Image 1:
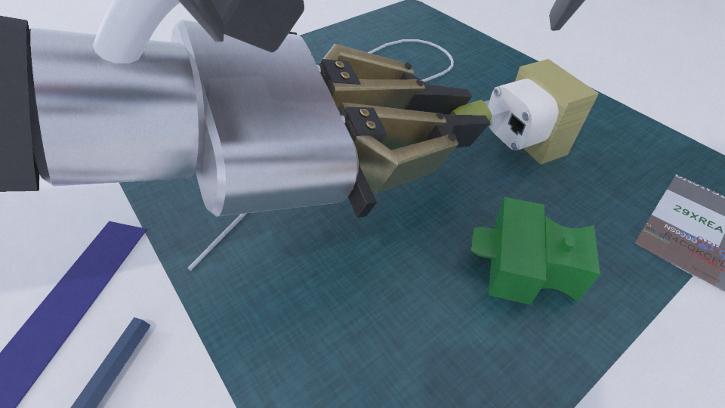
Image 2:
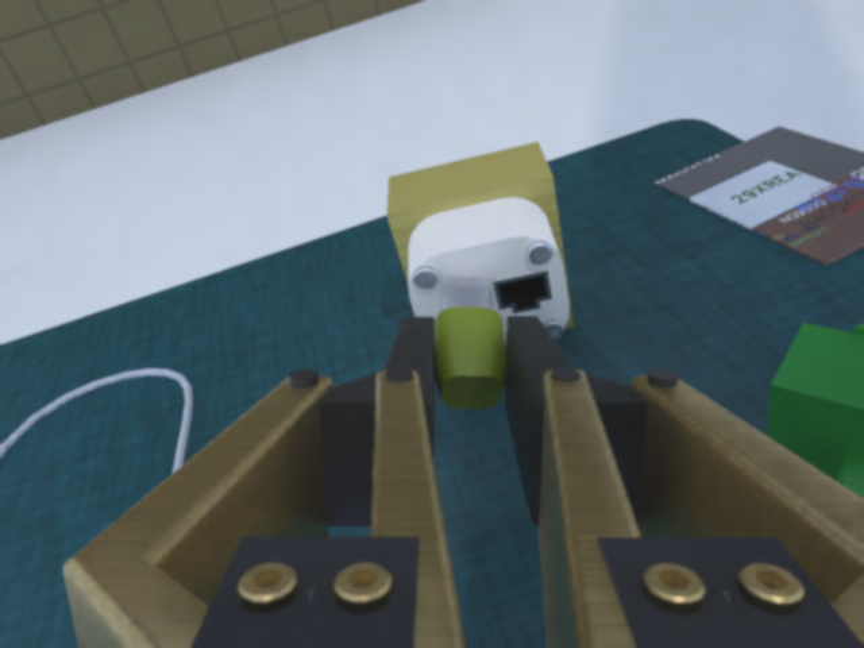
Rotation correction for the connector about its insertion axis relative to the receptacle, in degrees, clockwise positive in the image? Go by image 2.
-15
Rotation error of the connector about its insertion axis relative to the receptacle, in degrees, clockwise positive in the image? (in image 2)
+15
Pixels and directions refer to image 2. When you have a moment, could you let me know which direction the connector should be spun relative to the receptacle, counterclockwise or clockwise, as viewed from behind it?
Counterclockwise
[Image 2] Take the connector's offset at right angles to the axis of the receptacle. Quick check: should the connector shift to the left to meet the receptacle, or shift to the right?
It should shift to the right.
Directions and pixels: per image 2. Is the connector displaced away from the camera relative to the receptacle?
No
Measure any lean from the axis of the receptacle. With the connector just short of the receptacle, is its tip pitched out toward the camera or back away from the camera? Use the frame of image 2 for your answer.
Out toward the camera
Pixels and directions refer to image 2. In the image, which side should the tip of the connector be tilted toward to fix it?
Left
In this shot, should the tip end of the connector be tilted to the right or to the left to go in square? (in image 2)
It should be tilted to the left.
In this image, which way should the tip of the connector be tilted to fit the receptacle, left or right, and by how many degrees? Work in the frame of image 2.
Left, 3 degrees
